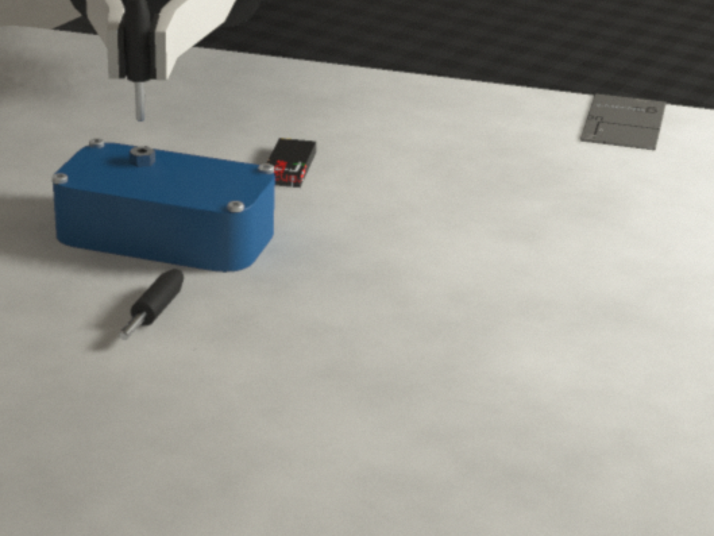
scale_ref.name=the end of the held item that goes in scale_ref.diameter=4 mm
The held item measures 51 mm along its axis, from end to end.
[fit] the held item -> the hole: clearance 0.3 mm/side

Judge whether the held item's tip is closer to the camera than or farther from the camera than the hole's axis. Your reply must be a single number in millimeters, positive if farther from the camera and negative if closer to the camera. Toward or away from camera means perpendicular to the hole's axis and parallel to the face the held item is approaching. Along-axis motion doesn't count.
-0.1
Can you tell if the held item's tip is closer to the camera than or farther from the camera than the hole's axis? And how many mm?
0.1 mm closer
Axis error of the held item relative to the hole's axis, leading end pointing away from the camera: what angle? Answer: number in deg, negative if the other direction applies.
0
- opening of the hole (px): [141, 150]
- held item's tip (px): [140, 120]
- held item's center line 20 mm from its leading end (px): [139, 73]
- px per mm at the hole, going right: 2.4
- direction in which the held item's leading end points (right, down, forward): [-0.01, 0.82, 0.58]
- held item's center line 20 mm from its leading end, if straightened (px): [139, 73]
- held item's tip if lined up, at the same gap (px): [140, 119]
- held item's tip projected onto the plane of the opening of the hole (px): [141, 151]
